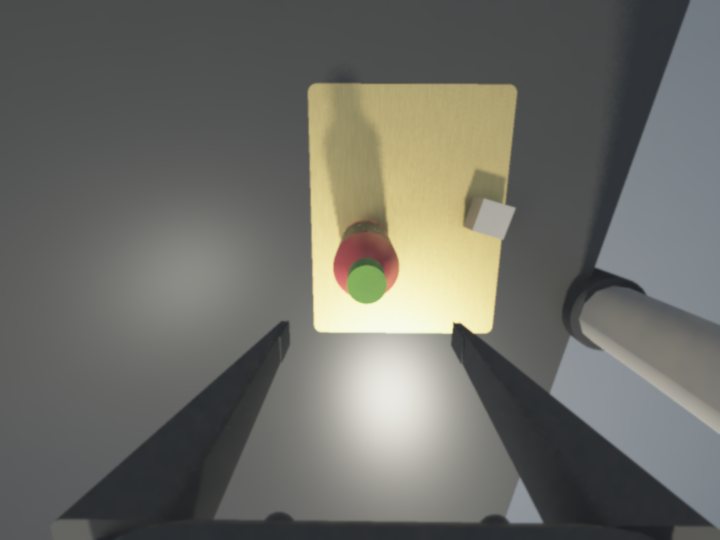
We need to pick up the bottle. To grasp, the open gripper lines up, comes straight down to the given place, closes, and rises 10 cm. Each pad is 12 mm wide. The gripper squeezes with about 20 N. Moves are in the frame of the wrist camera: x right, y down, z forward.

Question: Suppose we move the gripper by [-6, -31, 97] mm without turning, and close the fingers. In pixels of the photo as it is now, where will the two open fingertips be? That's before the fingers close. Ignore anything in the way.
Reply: [307, 268] and [409, 269]

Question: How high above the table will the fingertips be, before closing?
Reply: 142 mm

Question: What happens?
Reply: It's held firmly, and lifts cleanly.

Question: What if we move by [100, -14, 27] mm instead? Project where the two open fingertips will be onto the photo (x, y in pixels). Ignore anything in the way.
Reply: [479, 298] and [618, 299]

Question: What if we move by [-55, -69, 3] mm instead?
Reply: [177, 189] and [335, 190]

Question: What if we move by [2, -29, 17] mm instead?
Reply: [299, 270] and [447, 271]

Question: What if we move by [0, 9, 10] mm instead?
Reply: [293, 345] and [446, 347]

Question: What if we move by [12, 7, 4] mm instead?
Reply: [316, 345] and [474, 346]

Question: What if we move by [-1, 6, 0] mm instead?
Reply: [286, 345] and [448, 346]

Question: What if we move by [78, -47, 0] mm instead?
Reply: [453, 233] and [615, 234]

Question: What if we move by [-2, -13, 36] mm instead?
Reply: [298, 298] and [431, 299]
